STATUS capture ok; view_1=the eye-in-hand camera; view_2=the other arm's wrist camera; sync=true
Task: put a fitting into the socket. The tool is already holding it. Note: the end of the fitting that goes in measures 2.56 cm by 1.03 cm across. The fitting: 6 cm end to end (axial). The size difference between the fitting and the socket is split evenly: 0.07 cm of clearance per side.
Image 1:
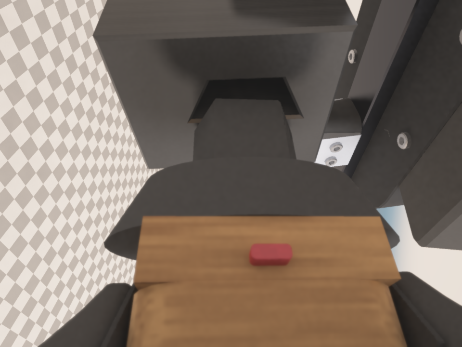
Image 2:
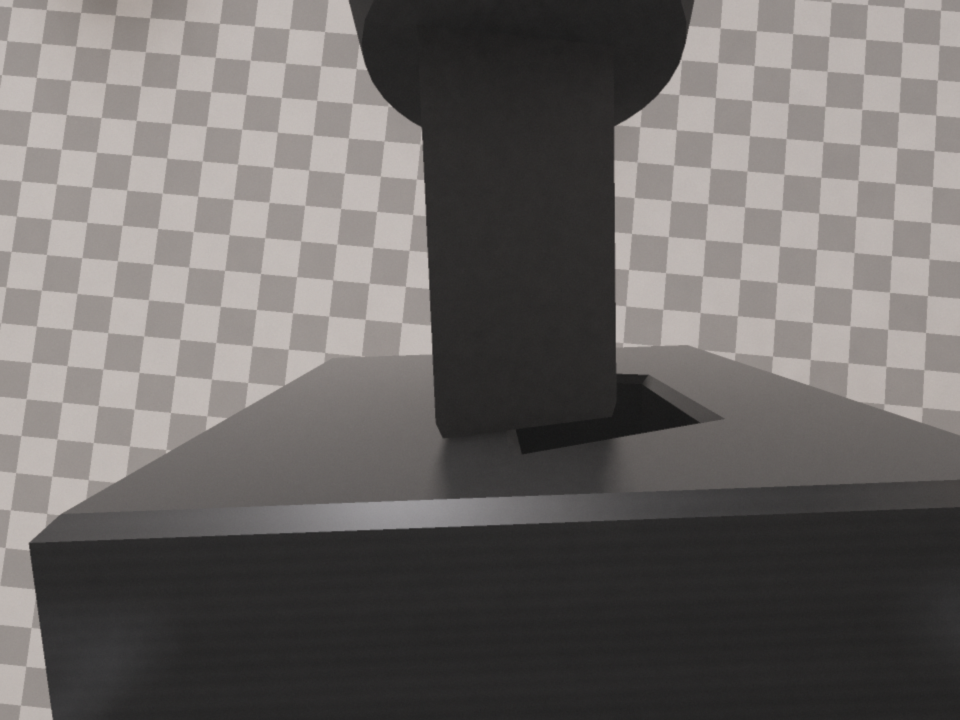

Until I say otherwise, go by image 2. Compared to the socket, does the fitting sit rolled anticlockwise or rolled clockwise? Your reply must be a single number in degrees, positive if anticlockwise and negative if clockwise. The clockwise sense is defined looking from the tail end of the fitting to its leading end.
-5
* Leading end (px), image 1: (245, 114)
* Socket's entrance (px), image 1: (245, 101)
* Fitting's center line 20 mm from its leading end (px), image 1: (250, 180)
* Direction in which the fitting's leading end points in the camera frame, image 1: [-0.03, -0.81, 0.58]
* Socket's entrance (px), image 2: (590, 396)
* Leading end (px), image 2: (532, 395)
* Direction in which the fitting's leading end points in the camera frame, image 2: [0.04, 0.99, 0.13]
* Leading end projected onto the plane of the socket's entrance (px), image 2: (532, 397)
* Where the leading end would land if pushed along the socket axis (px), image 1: (245, 114)
